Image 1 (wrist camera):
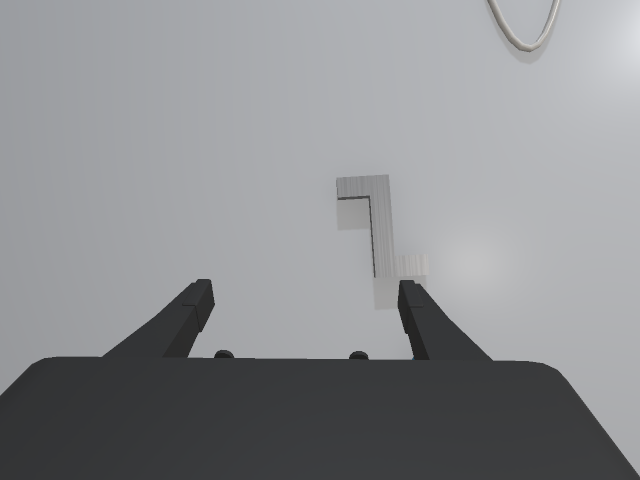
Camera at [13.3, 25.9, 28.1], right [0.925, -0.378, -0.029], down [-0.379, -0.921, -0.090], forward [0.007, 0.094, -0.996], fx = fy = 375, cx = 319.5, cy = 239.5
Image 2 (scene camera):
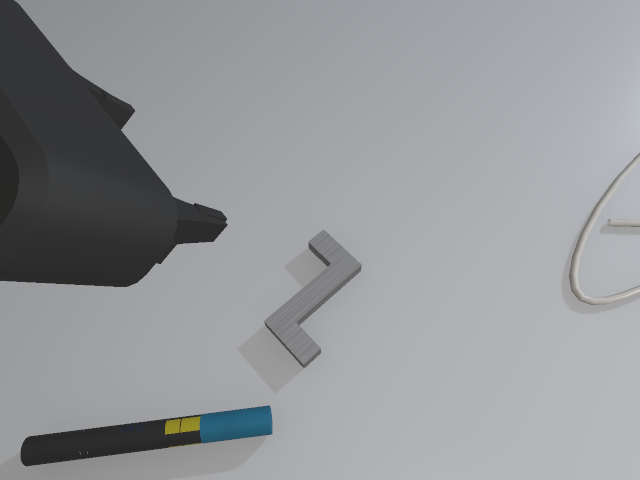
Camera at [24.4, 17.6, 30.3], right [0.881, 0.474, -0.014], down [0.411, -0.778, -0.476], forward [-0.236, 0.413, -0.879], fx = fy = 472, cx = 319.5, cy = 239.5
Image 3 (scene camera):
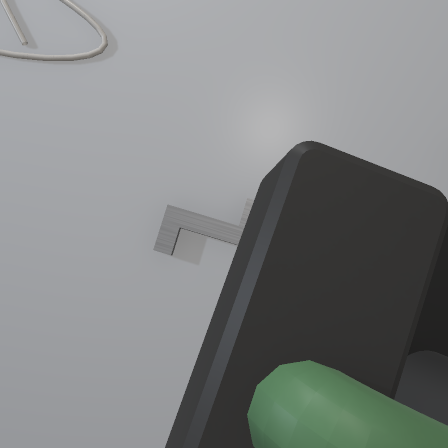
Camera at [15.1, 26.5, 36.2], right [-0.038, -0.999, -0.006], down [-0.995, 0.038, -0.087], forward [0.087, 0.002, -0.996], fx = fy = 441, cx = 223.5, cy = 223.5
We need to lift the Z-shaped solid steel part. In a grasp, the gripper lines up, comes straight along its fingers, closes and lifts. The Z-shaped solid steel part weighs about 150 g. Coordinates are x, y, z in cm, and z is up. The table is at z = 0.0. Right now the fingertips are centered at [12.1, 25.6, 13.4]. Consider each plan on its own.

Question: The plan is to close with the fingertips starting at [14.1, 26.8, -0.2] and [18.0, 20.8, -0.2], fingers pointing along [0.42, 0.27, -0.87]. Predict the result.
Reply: A finger hits the table on the way in.

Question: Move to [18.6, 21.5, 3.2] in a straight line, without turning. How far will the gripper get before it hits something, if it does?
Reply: All the way

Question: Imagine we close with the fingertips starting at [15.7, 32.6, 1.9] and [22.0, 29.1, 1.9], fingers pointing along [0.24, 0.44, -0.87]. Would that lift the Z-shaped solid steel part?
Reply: No

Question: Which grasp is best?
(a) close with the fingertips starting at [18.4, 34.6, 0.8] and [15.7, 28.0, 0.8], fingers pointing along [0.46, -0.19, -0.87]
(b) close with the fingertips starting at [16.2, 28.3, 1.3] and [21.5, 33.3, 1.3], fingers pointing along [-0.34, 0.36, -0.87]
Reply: (a)

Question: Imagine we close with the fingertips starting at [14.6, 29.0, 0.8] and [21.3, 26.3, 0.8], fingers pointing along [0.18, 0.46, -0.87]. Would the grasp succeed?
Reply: Yes.

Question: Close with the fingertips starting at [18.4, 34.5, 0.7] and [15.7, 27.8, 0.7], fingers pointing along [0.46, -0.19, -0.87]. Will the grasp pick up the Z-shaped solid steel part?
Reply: Yes.
